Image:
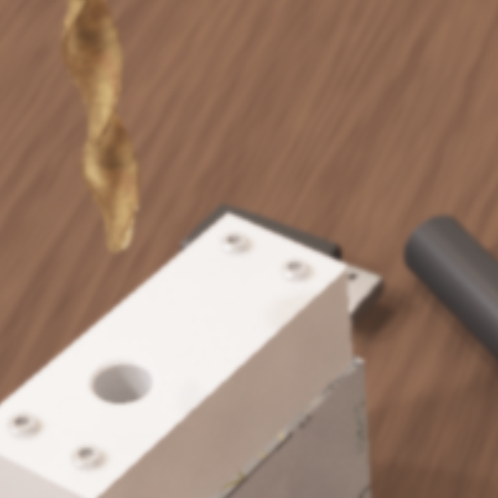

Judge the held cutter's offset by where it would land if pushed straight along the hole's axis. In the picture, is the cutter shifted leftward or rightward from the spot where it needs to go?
It's shifted rightward.
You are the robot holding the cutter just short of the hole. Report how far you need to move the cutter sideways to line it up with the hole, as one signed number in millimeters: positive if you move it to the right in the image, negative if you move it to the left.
-2.7 mm
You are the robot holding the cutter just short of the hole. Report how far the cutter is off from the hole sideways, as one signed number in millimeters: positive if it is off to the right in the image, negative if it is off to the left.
+2.7 mm
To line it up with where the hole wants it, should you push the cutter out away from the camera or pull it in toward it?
Pull in
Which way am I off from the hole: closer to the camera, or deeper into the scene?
Deeper into the scene.
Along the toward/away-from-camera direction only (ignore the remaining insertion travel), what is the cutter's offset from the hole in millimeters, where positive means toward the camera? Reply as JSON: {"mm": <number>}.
{"mm": -4.1}
